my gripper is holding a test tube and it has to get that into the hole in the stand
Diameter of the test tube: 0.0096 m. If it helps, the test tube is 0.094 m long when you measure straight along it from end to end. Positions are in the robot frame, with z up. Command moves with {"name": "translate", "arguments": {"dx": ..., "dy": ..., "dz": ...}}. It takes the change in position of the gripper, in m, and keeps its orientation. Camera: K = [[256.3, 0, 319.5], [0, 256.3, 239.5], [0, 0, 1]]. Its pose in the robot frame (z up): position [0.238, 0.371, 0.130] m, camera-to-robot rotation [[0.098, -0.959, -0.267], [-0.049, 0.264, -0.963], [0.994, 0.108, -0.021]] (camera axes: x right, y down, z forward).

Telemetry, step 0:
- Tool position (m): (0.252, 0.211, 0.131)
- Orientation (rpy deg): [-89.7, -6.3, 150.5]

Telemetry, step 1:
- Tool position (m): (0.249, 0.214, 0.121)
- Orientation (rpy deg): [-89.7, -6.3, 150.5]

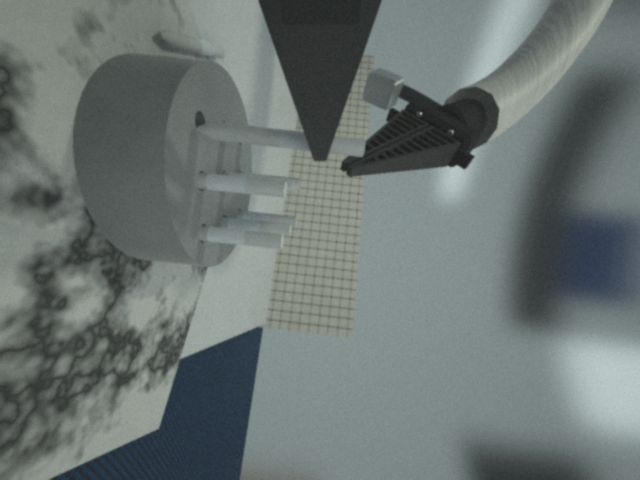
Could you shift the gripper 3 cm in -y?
{"name": "translate", "arguments": {"dx": 0.000, "dy": -0.030, "dz": 0.000}}

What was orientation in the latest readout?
[-89.7, -6.3, 150.5]

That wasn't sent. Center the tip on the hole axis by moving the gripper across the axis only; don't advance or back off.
{"name": "translate", "arguments": {"dx": 0.004, "dy": -0.006, "dz": 0.000}}
